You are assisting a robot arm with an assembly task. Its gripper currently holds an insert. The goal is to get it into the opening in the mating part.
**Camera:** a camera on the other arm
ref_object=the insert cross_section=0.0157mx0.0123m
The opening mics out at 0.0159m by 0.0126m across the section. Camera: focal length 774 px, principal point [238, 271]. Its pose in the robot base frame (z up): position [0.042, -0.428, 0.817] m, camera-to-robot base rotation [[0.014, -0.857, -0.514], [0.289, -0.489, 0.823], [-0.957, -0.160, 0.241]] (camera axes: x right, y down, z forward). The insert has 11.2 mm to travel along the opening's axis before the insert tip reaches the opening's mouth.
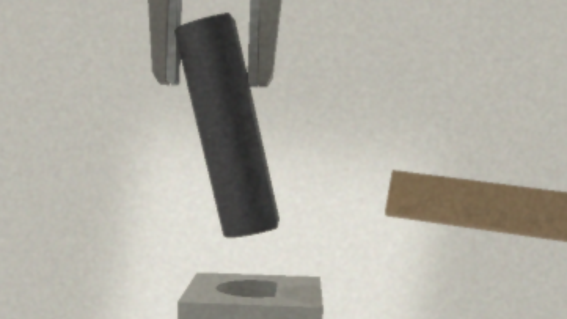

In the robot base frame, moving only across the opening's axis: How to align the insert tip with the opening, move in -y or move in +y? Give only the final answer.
-y

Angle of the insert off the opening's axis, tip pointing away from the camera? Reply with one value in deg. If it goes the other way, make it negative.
-1

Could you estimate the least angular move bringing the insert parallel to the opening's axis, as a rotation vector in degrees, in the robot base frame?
[-5, 13, 3]

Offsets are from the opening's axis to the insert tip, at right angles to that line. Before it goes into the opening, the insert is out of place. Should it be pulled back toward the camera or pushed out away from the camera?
Pulled back

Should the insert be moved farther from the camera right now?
No

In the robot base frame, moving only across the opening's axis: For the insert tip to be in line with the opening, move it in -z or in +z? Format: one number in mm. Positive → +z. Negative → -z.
-1.4

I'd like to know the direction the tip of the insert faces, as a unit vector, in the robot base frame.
[-0.91, -0.25, -0.33]

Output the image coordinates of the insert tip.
[258, 228]

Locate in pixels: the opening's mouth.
[254, 288]

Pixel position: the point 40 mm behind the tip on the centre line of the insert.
[215, 40]

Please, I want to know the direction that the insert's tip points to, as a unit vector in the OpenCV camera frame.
[0.23, 0.96, 0.19]

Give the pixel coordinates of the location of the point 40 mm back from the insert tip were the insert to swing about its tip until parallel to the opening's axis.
[263, 34]

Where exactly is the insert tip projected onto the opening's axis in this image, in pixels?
[255, 234]

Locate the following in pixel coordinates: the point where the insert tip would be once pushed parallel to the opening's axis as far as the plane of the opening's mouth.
[257, 279]
